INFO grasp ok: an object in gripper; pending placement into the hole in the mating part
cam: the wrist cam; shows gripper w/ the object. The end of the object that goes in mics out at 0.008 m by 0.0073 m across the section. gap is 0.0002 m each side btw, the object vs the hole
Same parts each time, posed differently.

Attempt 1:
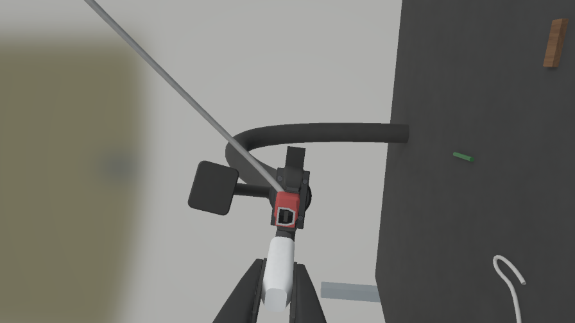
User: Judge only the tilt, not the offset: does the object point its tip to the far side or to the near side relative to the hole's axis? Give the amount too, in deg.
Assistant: 0.0°

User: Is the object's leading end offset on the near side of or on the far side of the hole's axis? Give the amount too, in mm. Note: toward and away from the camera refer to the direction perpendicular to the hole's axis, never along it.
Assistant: 0.0 mm

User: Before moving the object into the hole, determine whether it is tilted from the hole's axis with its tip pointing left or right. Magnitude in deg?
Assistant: 0.0°

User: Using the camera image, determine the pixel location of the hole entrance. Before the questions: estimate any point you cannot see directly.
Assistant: [285, 216]

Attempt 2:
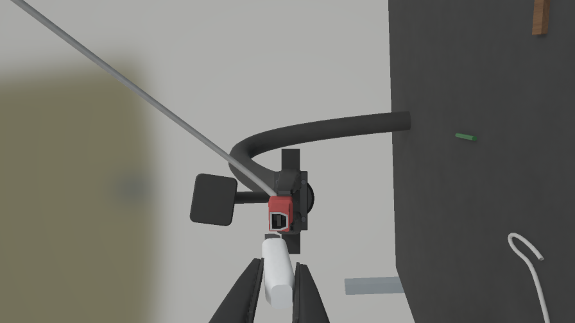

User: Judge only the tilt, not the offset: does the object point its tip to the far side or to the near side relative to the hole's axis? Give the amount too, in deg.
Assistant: Far side, 4.2°

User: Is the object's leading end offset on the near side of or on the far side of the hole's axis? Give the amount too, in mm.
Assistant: Far side, 0.4 mm

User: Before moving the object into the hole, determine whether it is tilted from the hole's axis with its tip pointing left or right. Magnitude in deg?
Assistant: Left, 7.6°

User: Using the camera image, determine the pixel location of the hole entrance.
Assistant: [278, 221]

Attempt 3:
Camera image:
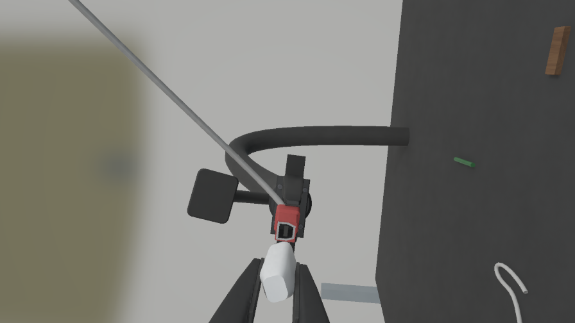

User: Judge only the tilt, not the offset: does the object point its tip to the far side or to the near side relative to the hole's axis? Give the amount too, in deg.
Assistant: Far side, 10.7°

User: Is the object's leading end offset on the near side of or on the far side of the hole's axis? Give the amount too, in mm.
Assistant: Near side, 1.5 mm

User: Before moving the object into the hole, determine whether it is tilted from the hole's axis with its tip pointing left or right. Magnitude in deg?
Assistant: Right, 1.6°

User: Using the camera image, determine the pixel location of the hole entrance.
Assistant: [285, 231]
